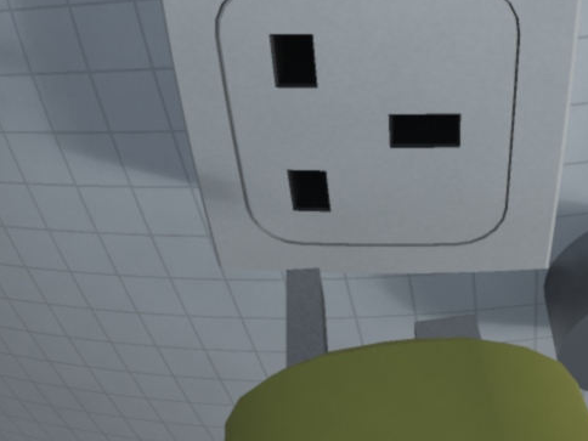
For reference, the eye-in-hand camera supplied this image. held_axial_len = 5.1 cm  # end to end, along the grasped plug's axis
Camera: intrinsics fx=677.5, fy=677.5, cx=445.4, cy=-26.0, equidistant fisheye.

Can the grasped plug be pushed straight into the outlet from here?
No. Swing the grasped plug's rear end 8° left, pivoting on its leading end. Move the grasped plug 3.9 mm left and 19.6 mm to the near side. Then push it straight in.
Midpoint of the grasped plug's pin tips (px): (387,331)
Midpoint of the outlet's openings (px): (369,131)
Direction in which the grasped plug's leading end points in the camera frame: [-0.18, -0.37, 0.91]
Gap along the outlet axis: 19.0 mm
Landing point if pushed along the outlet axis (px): (390,235)
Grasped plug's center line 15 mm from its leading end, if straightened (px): (385,426)
